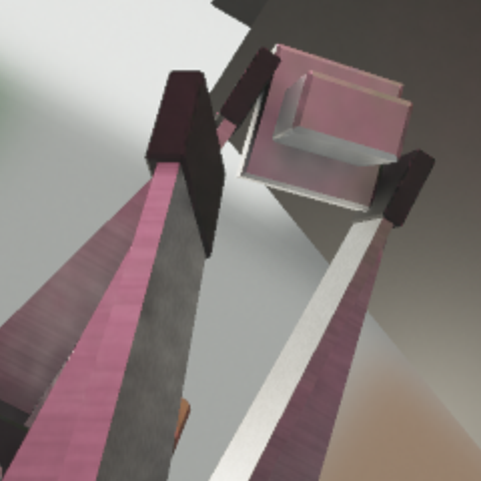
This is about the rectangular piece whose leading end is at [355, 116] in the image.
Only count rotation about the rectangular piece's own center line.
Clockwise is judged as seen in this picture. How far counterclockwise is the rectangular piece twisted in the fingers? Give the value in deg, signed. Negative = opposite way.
+16.0
